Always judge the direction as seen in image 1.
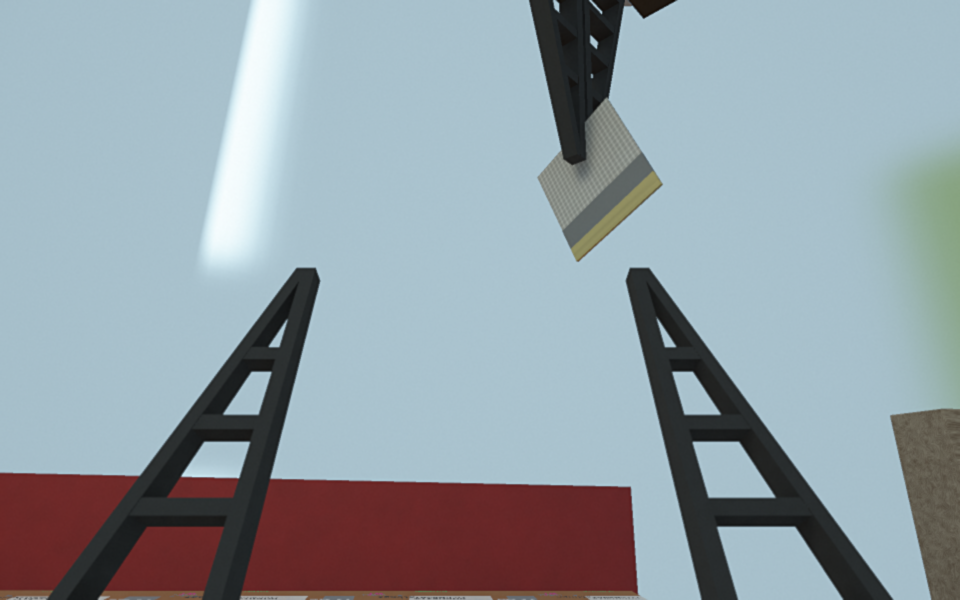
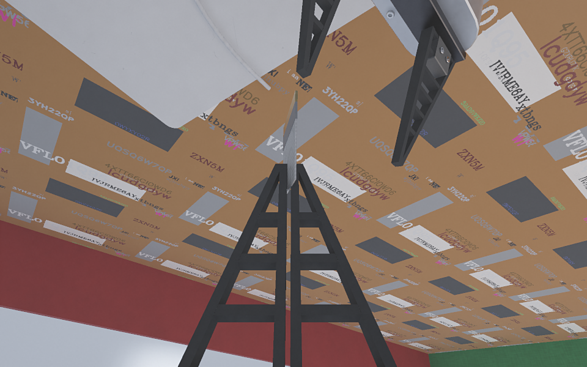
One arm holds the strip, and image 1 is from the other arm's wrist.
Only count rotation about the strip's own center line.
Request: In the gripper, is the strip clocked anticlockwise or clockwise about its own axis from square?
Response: anticlockwise
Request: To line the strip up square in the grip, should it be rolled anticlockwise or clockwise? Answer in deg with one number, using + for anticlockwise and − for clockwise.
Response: -9
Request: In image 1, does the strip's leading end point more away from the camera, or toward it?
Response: toward
